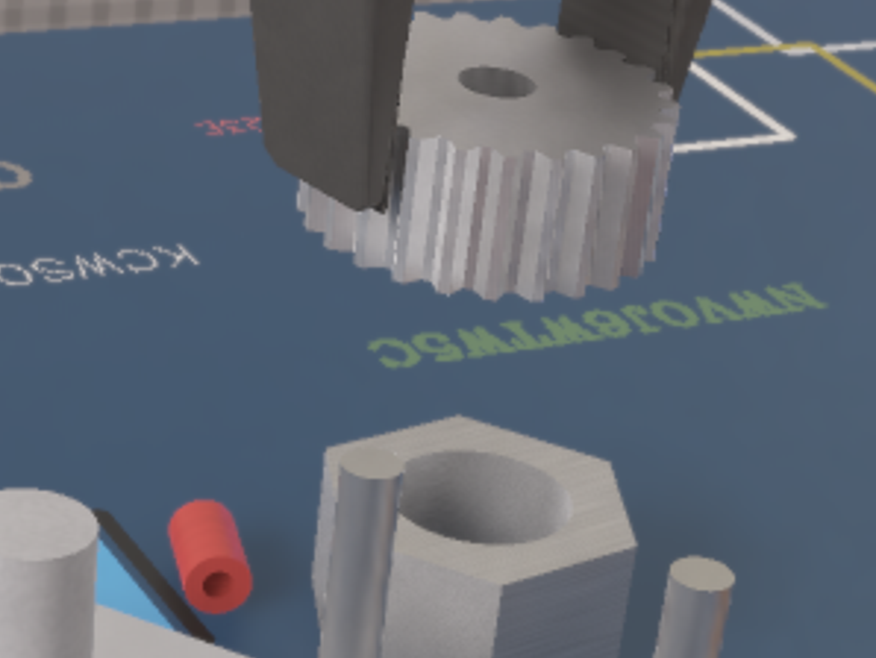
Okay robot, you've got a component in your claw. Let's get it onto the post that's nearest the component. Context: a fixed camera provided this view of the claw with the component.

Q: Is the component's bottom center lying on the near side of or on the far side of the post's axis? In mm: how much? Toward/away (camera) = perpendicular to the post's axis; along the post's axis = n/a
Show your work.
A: Bottom at (478, 219), post at (372, 463)
Gap along the axis ≈ 33.3 mm
Pushed straight on, it lands at (441, 499)
Its miss has a component of 27.0 px to the near side
Scale that way ≈ 4.46 px/mm
Offset = 27.0 / 4.46 = 6.1 mm
=> Near side, 6.1 mm
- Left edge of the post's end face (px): (340, 459)
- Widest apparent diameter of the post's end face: 64 px
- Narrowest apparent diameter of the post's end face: 31 px
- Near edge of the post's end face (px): (370, 478)
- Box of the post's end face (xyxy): [340, 447, 404, 479]
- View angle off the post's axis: 61°
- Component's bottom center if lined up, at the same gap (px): (405, 185)
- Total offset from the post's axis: 10.0 mm
